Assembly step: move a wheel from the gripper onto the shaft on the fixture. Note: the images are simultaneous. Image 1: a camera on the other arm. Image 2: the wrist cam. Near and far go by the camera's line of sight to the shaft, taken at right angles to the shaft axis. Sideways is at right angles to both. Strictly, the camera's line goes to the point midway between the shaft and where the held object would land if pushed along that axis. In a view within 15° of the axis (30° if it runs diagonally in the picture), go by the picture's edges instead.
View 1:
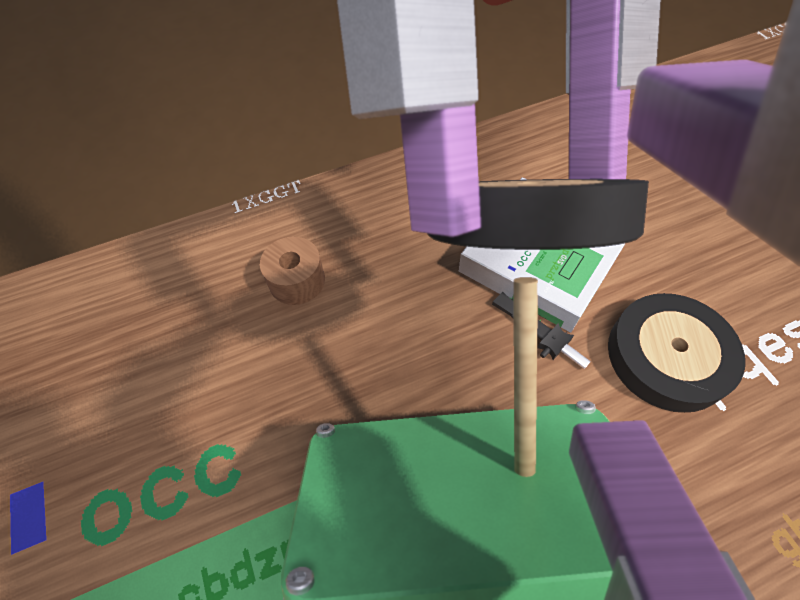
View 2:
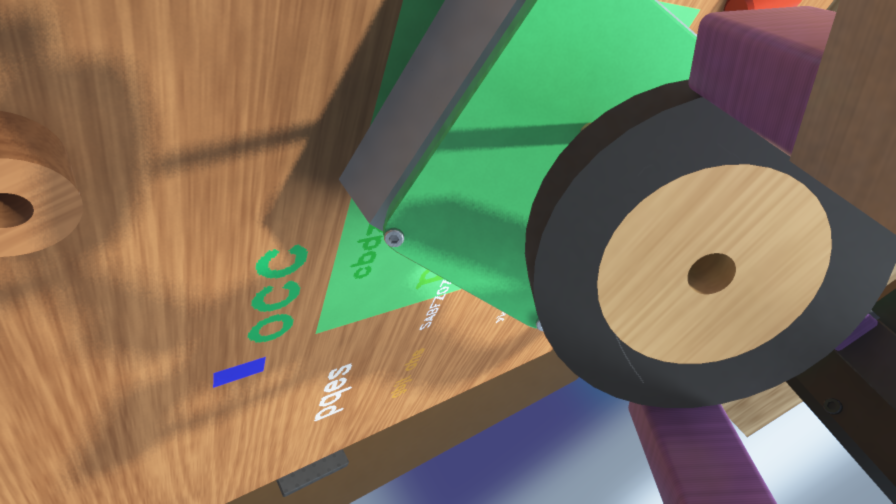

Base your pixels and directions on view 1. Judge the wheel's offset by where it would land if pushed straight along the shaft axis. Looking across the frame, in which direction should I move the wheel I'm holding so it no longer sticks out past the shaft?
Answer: To the left.
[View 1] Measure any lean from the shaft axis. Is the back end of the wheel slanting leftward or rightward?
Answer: It slants rightward.
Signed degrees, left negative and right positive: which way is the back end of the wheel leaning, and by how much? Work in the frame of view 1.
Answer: +2°
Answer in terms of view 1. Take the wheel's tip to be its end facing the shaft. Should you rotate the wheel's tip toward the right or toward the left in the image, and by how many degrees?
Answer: Toward the right, 2°
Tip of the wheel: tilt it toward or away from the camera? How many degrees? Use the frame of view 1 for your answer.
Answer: Away, 3°
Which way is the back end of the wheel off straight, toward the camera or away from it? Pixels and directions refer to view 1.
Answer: Away from the camera, by 3°.
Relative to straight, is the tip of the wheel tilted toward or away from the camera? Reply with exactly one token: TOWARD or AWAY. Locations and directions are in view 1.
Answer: TOWARD
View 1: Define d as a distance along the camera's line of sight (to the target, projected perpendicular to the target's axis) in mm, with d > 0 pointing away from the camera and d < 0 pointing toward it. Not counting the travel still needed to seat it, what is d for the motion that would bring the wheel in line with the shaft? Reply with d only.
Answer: -3.4
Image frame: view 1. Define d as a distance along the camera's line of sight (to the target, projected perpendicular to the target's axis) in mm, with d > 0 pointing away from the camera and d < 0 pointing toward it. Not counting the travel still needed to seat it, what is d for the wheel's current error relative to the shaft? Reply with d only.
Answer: 3.4
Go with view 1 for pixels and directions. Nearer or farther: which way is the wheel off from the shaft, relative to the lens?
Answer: Farther
